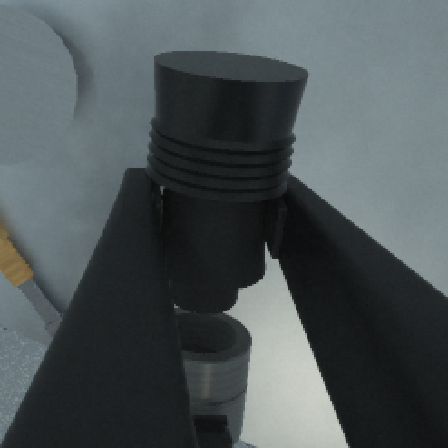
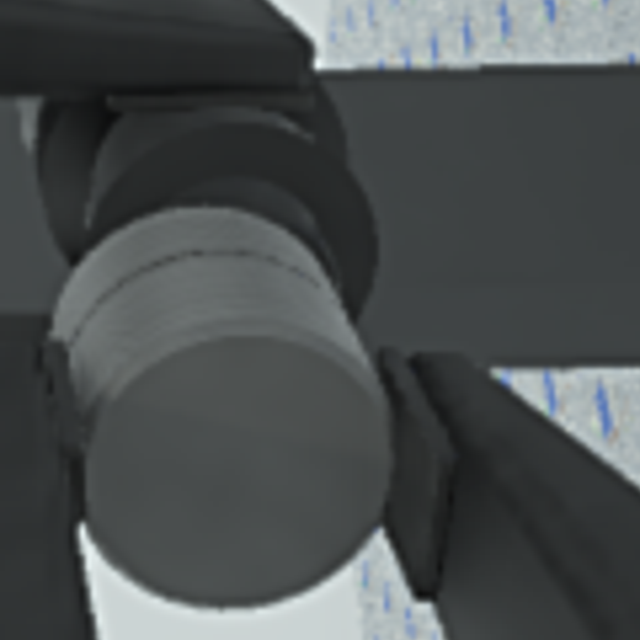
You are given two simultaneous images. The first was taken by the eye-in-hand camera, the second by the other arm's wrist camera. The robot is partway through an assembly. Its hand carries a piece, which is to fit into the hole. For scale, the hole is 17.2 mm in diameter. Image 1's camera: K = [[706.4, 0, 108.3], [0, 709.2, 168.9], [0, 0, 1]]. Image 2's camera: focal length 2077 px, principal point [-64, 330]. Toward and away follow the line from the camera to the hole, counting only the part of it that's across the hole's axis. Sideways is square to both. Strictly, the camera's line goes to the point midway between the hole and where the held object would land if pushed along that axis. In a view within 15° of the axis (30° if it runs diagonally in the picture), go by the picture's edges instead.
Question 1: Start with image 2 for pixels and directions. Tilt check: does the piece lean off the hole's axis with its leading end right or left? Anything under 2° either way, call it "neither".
neither

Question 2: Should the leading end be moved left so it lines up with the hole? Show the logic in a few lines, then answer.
Leading end at [246, 305], hole at [194, 340]
Gap along the axis ≈ 6.2 mm
Pushed straight in, it lands at [257, 334]
Its miss has a component of 61.8 px right
Scale that way ≈ 12.24 px/mm
Offset = 61.8 / 12.24 = 5.0 mm
Final answer: yes

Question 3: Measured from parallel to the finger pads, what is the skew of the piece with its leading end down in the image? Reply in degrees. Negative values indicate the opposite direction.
2

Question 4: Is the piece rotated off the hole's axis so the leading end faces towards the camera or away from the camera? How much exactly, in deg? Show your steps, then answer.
Leading end at [246, 305]
30 mm back along its center line: [194, 175]
If it were straight, that would be at [199, 186]
The difference has a component of 12.2 px towards the camera
At about 9.51 px/mm, that's 12.2 / 9.51 = 1.3 mm
Its back end leans asin(1.3 / 30) = 2° that way, so its leading end points away from the camera
Final answer: 2° away
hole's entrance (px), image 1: [198, 332]
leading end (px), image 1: [200, 295]
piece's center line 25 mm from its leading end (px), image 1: [213, 192]
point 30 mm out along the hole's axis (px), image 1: [208, 205]
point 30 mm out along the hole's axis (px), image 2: [153, 213]
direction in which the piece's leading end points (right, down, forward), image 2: [0.04, 0.43, -0.90]
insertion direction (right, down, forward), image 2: [0.02, 0.40, -0.92]
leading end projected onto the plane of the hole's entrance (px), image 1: [198, 320]
